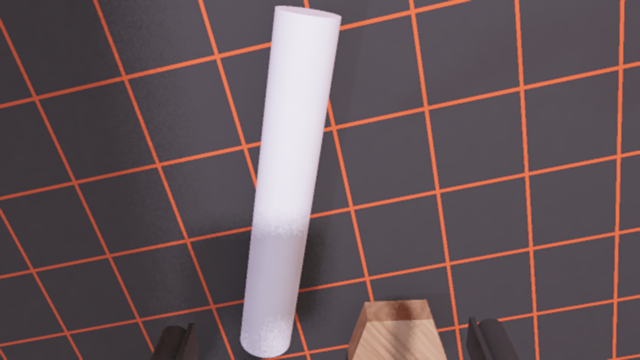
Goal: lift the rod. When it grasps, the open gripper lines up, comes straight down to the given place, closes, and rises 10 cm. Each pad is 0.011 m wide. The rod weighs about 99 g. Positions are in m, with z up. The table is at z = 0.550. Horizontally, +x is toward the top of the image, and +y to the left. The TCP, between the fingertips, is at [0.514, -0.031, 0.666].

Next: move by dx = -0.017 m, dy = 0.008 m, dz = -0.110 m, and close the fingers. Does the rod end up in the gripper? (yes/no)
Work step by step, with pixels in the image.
Open fingertips: [234, 216] and [391, 212]
Their height above the table: 0.006 m
Way in: clear.
The fingers overlap it by 0.022 m from their tips.
Width at the pads: 0.028 m
Once gripped, the pads press on it about 5° from head-on.
Weight: about 99 g
Center of mass: [283, 199], 0.013 m horizontally from the middle of where it's gripped
The pads can hold that.
Answer: yes
